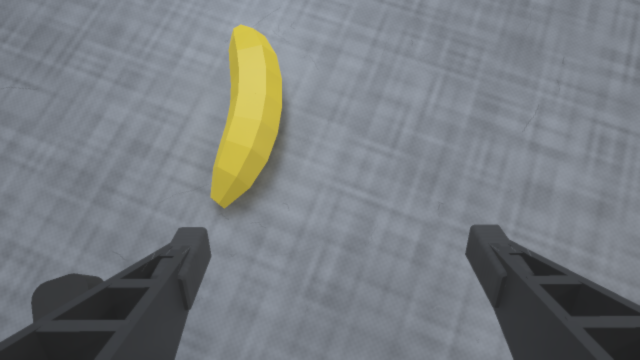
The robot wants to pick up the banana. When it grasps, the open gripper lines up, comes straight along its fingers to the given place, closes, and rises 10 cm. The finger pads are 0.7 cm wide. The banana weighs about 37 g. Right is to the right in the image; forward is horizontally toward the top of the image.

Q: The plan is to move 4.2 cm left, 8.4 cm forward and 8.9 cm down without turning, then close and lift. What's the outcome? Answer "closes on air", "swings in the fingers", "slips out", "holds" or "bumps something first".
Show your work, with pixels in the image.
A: Open fingertips: (191, 108) and (311, 107)
Their height above the table: 1.1 cm
Way in: clear.
The fingers overlap it by 2.1 cm from their tips.
Width at the pads: 2.7 cm
Once gripped, the pads press on it about 10° from head-on.
Weight: about 37 g
Center of mass: (249, 105)
The pads can hold that.
Answer: holds
